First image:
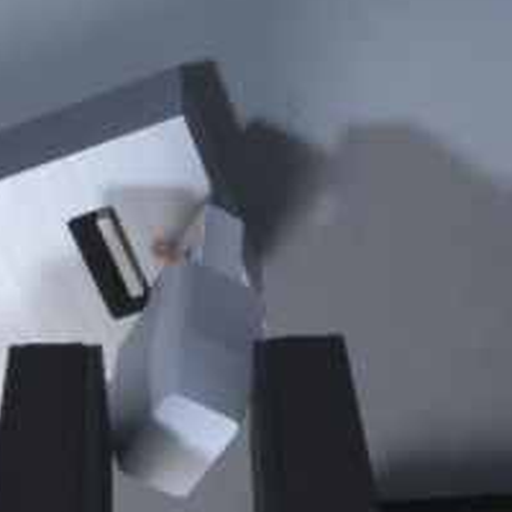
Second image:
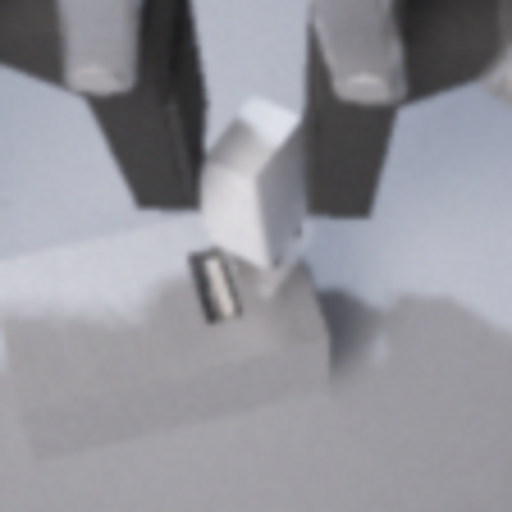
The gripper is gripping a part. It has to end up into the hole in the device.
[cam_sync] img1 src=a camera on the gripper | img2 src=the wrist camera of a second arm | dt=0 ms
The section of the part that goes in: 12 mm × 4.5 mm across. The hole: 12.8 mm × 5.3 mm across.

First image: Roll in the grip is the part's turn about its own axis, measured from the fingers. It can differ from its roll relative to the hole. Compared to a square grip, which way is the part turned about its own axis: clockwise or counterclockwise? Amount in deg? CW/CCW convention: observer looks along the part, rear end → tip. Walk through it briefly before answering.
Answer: Across its tip, its midline runs from [177, 243] to [215, 263]
Square in the fingers, that would run from [175, 252] to [218, 254]
So it's rolled about 30° clockwise
=> 30° clockwise
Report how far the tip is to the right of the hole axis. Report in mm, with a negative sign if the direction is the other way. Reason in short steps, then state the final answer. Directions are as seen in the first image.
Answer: Tip at [196, 253], hole at [112, 264]
Gap along the axis ≈ 2.6 mm
Pushed straight in, it lands at [196, 241]
Its miss has a component of 83.7 px right
Scale that way ≈ 9.57 px/mm
Offset = 83.7 / 9.57 = 8.7 mm
=> 8.7
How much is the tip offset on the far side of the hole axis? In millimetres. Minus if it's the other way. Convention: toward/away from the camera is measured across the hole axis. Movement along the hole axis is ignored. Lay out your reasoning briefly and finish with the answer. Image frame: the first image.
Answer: The first image: tip at [196, 253], hole at [112, 264]
The second image: tip at [278, 261], hole at [214, 284]
Let g be the gap along the axis, d the offset away from the first image's camera, and s the offset to the right in the first image
s ≈ 8.7 mm
In the first image it looks -1.7 mm out along the axis: 0.47 g + 0.88 d - 0.05 s = -1.7
In the second image it looks 2.3 mm out along the axis: 0.59 g - 0.79 d - 0.17 s = 2.3
Solving: g = 2.6 mm, d = -2.8 mm
=> -2.8
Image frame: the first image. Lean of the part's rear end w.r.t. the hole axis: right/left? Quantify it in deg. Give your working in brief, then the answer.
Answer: Tip at [196, 253]
20 mm back along its center line: [184, 376]
If it were straight, that would be at [201, 356]
The difference has a component of 16.5 px left
At about 10.81 px/mm, that's 16.5 / 10.81 = 1.5 mm
Its rear end leans asin(1.5 / 20) = 4° that way, so its tip points right
=> 4° left
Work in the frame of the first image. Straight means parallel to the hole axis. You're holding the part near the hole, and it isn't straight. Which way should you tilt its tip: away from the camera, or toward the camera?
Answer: away
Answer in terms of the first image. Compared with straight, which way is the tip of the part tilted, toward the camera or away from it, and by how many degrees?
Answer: Toward the camera, 7°
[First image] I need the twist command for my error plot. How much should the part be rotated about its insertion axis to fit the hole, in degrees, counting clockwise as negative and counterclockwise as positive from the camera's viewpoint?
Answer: 50°
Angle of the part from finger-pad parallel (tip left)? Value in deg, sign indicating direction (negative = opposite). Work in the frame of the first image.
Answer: -5
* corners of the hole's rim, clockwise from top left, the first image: [64, 220], [112, 203], [158, 306], [113, 321]
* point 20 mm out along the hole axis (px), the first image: [107, 365]
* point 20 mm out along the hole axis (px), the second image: [205, 193]
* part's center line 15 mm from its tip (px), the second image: [265, 203]
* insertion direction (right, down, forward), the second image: [0.01, 0.62, 0.79]
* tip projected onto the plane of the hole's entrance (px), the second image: [278, 273]
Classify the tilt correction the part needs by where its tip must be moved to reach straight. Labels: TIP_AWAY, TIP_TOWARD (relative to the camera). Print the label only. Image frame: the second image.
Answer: TIP_TOWARD
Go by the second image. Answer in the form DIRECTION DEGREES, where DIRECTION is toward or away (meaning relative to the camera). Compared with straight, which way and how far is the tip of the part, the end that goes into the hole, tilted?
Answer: away 6
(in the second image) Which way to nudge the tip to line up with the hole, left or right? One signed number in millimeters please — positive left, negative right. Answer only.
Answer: 9.1
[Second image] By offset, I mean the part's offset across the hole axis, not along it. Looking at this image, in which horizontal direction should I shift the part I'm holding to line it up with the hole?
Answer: To the left.
